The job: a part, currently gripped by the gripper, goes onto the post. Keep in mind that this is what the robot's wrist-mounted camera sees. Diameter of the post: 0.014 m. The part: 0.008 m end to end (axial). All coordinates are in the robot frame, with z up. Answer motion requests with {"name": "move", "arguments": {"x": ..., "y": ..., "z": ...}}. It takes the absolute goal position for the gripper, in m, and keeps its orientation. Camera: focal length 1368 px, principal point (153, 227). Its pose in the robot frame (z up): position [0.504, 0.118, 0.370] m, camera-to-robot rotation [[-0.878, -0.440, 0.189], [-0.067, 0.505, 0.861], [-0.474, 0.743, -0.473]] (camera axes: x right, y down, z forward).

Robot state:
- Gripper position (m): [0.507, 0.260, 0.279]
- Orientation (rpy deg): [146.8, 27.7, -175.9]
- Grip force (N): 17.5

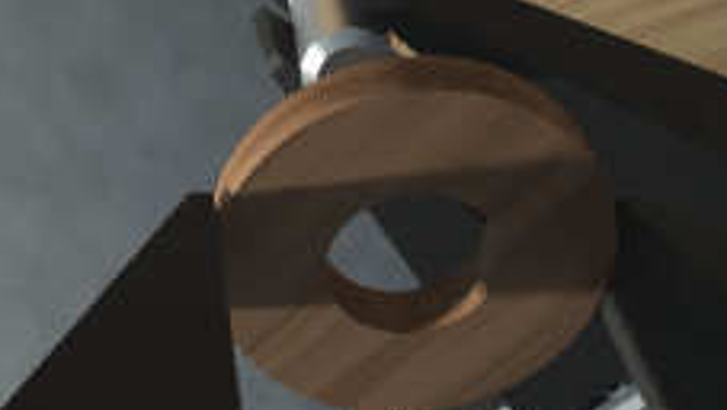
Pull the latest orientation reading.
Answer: [146.8, 27.7, -175.9]
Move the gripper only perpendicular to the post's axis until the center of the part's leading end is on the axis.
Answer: {"name": "move", "arguments": {"x": 0.510, "y": 0.259, "z": 0.280}}
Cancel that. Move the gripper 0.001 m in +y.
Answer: {"name": "move", "arguments": {"x": 0.507, "y": 0.261, "z": 0.279}}
